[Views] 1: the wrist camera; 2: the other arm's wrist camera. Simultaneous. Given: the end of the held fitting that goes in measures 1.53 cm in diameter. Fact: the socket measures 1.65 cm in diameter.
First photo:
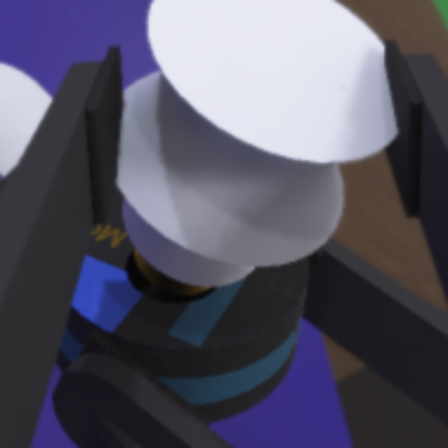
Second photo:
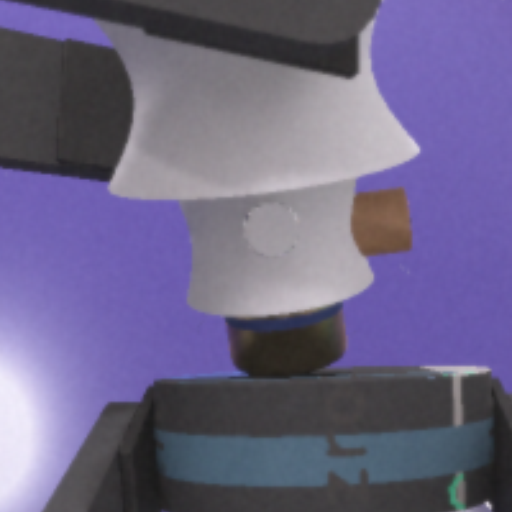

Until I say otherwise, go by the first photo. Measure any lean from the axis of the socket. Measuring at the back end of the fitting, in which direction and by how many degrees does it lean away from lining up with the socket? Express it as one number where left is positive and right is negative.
-14°
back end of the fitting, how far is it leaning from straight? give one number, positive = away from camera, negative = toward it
-13°
